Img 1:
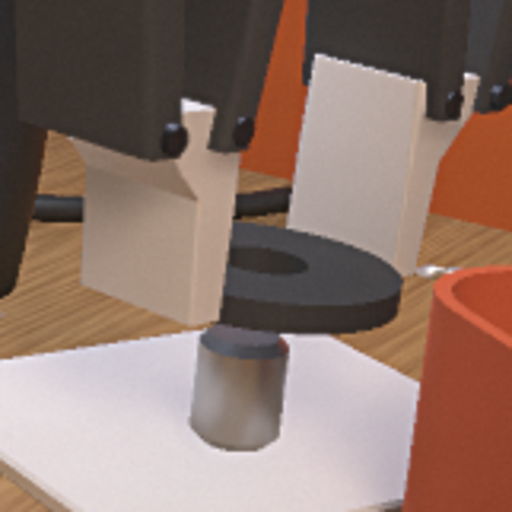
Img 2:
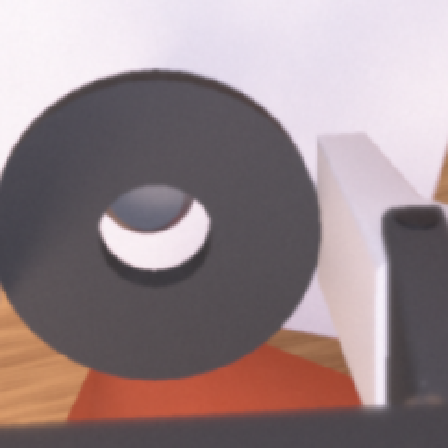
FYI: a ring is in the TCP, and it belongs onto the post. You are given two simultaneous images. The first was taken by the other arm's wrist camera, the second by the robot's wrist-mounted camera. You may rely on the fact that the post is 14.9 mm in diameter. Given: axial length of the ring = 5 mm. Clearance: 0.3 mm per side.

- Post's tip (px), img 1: (245, 333)
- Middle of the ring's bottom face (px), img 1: (257, 288)
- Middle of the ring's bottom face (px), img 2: (154, 220)
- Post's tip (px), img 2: (145, 195)
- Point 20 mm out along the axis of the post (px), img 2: (141, 265)
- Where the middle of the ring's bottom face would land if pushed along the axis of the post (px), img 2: (155, 196)
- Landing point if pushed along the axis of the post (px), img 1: (252, 332)
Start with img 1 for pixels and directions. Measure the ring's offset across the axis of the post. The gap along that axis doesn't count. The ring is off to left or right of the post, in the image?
Right
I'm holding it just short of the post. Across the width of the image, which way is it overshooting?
To the right.
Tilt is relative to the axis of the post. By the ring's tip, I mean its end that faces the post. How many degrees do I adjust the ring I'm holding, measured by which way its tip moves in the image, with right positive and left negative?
2°
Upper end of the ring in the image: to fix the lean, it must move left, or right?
left
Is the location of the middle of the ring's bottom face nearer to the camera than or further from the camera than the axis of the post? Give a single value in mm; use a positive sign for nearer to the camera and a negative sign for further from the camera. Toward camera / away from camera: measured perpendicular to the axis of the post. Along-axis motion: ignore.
-1.0
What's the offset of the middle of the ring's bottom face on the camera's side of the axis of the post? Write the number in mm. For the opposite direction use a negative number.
-1.0
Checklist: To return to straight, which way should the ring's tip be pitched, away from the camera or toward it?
The tip should be pitched 2° away from the camera.
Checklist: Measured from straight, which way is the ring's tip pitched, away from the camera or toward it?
The tip is pitched 2° toward the camera.
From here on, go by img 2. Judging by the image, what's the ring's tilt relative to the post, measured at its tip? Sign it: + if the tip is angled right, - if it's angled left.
-3°
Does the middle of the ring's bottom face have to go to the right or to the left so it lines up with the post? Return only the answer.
Left
